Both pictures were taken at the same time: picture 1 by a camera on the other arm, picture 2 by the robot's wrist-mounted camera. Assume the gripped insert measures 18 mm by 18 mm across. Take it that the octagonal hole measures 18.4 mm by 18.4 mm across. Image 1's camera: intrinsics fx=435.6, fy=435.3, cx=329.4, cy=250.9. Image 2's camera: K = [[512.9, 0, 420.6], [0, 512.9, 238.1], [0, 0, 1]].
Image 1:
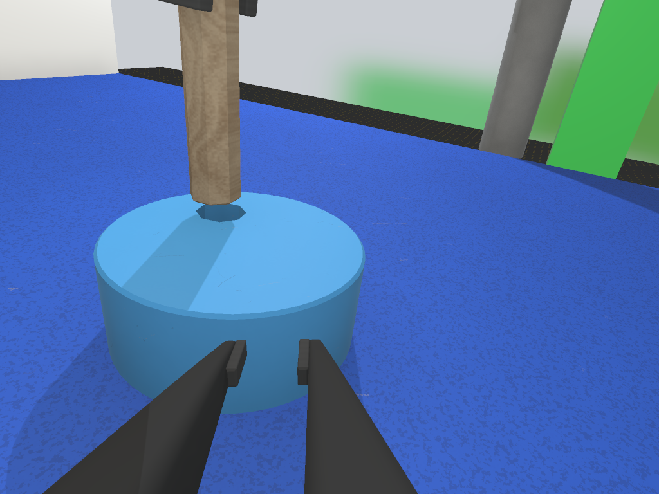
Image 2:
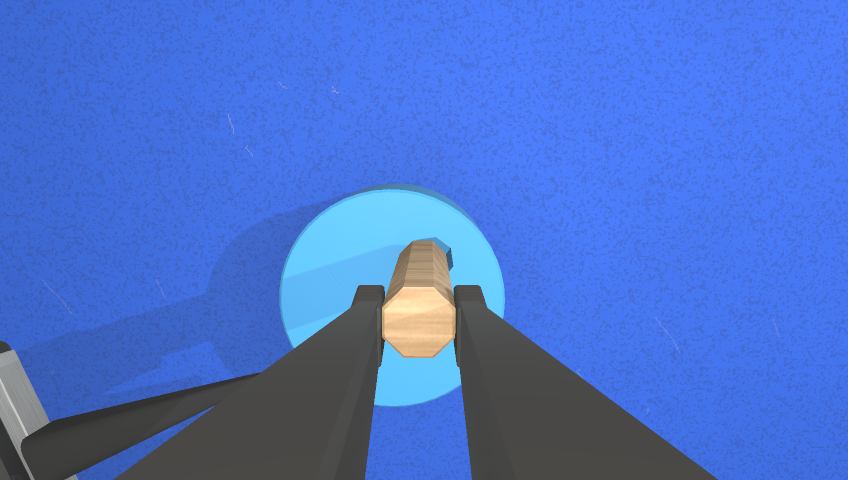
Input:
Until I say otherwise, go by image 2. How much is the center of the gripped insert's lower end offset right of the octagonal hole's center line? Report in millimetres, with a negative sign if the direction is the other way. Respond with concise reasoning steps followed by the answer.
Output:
Tip at (422, 262), octagonal hole at (429, 260)
Gap along the axis ≈ 7.1 mm
Pushed straight in, it lands at (422, 259)
Its miss has a component of 6.9 px left
Scale that way ≈ 2.46 px/mm
Offset = 6.9 / 2.46 = 2.8 mm
Final answer: -2.8

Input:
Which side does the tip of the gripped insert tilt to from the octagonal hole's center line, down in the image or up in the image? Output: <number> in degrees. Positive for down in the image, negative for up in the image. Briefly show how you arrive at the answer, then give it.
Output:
Tip at (422, 262)
50 mm back along its center line: (420, 295)
If it were straight, that would be at (421, 299)
The difference has a component of 4.1 px up in the image
At about 3.26 px/mm, that's 4.1 / 3.26 = 1.3 mm
Its tail end leans asin(1.3 / 50) = 1° that way, so its tip points down in the image
Final answer: 1

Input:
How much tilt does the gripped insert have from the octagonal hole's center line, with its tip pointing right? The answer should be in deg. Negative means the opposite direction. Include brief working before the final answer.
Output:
Tip at (422, 262)
50 mm back along its center line: (420, 295)
If it were straight, that would be at (421, 299)
The difference has a component of 0.6 px left
At about 3.38 px/mm, that's 0.6 / 3.38 = 0.2 mm
Its tail end leans asin(0.2 / 50) = 0° that way
Final answer: 0
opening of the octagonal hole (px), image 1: (221, 211)
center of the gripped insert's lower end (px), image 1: (215, 197)
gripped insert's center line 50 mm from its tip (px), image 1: (210, 58)
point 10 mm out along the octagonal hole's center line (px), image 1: (221, 188)
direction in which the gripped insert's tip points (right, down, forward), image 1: [-0.09, 0.88, 0.47]
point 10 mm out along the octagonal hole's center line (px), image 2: (429, 265)
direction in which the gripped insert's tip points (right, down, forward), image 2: [0.02, -0.15, 0.99]
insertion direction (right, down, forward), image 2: [0.01, -0.17, 0.99]
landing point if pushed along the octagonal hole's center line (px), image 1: (216, 213)
